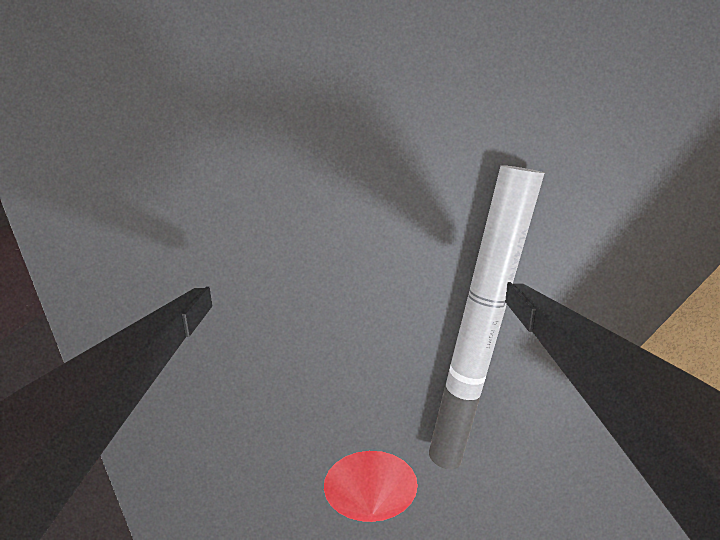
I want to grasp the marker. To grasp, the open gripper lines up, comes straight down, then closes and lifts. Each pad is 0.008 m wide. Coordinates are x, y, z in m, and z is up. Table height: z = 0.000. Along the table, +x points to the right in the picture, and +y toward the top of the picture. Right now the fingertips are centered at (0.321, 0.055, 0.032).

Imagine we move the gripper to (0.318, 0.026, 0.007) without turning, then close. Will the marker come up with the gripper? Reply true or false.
false

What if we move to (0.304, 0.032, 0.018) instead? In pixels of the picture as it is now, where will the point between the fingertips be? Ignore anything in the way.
(317, 331)

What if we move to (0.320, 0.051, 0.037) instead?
(357, 310)

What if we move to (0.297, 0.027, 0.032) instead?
(296, 362)

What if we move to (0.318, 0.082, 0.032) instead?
(349, 220)
